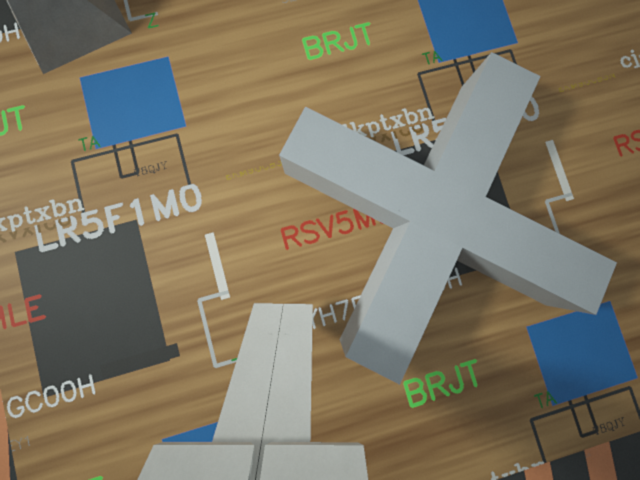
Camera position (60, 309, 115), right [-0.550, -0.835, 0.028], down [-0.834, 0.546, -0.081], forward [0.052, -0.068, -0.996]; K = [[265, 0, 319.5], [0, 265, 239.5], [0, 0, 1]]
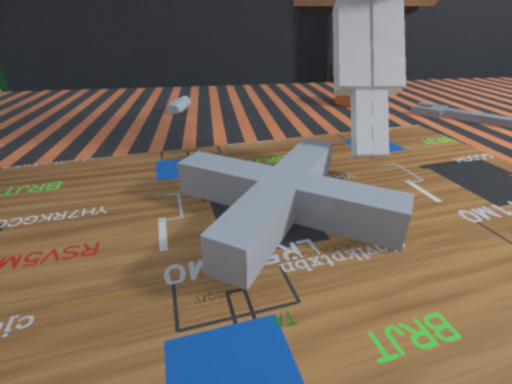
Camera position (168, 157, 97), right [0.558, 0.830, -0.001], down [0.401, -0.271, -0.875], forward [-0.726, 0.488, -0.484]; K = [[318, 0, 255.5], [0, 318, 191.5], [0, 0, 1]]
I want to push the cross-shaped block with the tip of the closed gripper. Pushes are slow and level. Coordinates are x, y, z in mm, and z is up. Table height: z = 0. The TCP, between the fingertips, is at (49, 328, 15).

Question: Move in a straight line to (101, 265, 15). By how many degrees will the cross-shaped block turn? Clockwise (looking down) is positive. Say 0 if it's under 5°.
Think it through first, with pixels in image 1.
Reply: The push goes from (284, 313) to (348, 113).
In image 1, it goes mostly up.
The center of mass is at (435, 214). Projected to the push's height, it's at (440, 211).
The push's line passes left of the center of mass.
Pushing up, left of the center of mass, turns it clockwise.
Answer: 28
